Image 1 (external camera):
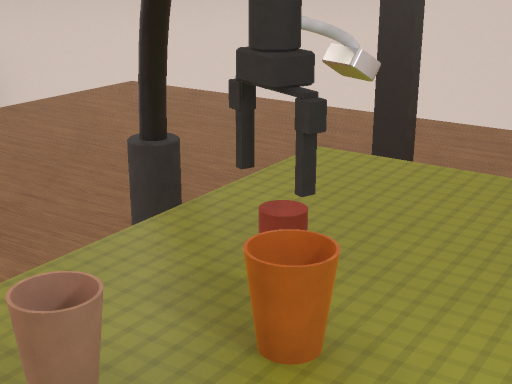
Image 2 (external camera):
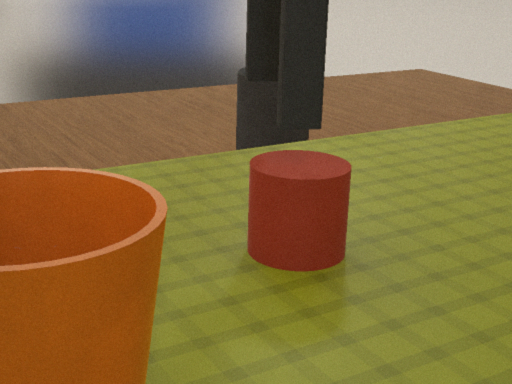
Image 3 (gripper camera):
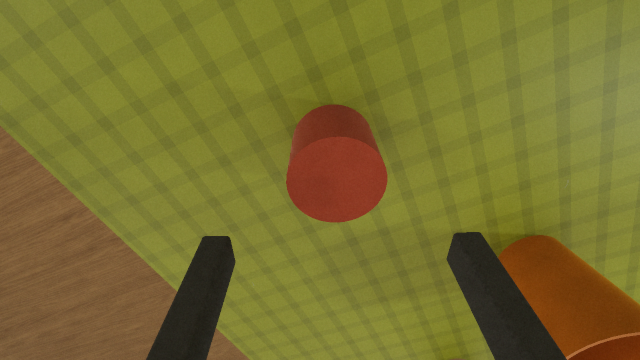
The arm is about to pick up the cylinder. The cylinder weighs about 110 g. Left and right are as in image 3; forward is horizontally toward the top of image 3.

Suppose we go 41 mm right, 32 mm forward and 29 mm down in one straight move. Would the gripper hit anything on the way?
No.
